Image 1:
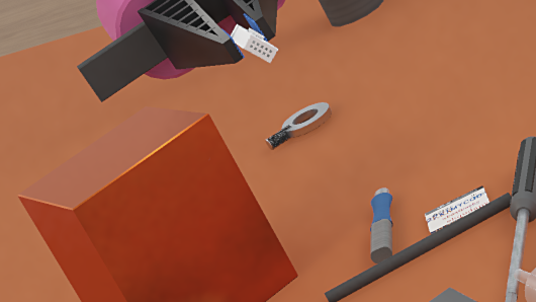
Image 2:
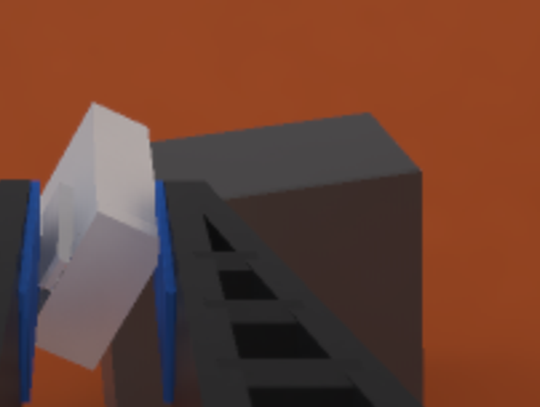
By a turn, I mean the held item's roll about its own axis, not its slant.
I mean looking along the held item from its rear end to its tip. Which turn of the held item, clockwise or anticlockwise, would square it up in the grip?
anticlockwise
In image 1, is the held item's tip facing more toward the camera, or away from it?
toward
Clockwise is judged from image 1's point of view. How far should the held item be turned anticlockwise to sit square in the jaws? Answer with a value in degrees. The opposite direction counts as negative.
-27
